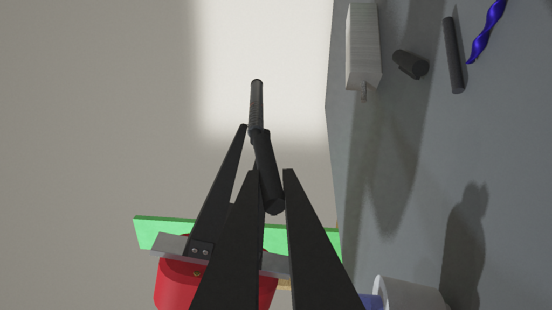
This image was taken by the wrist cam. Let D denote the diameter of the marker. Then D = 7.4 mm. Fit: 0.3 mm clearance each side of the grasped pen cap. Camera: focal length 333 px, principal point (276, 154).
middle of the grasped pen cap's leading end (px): (261, 140)
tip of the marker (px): (255, 147)
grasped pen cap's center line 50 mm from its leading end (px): (273, 199)
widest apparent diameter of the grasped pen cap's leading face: 18 px
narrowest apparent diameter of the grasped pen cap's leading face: 15 px
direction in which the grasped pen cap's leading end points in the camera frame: [-0.15, -0.59, 0.80]
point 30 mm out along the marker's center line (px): (254, 177)
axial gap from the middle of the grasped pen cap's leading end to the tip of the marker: 3 mm
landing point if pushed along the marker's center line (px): (261, 138)
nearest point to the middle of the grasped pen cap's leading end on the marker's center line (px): (255, 150)
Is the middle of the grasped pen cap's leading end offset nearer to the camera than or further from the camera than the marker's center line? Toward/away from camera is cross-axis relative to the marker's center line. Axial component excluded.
nearer
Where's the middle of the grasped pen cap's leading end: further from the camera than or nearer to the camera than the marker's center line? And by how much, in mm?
nearer, 7 mm
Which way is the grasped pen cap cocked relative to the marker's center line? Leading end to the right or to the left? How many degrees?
left, 6.4°
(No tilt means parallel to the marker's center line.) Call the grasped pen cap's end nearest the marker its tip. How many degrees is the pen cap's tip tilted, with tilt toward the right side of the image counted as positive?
-6.4°
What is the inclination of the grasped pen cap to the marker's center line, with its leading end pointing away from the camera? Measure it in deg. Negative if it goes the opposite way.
-3.4
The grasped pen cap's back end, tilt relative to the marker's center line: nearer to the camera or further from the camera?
further
